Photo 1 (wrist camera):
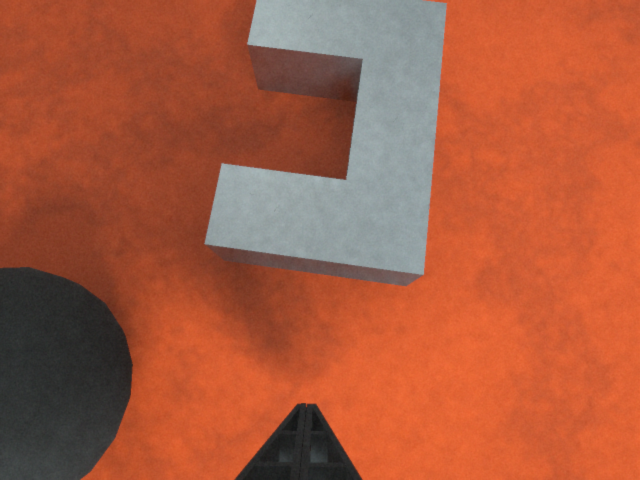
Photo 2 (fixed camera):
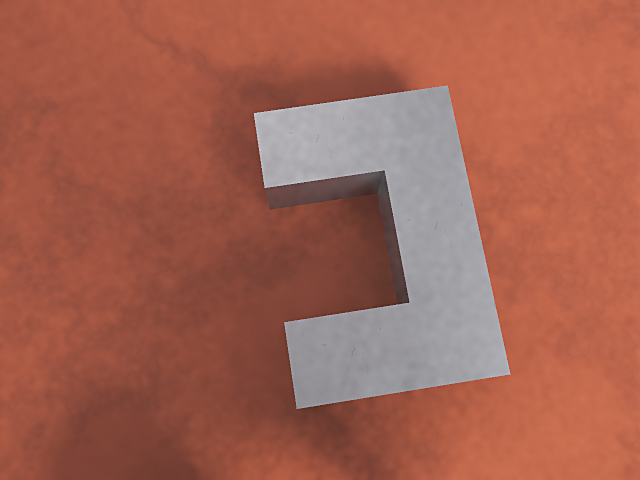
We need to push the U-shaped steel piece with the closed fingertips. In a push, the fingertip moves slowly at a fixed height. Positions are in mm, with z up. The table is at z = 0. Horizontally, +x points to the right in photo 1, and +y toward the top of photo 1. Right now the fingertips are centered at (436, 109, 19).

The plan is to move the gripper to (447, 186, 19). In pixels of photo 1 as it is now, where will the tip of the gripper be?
(338, 192)

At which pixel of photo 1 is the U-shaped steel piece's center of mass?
(347, 135)

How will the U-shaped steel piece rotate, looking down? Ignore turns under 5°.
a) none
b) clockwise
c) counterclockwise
a

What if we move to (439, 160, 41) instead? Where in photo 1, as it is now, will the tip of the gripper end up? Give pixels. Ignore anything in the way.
(315, 248)

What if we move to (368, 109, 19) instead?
(99, 416)
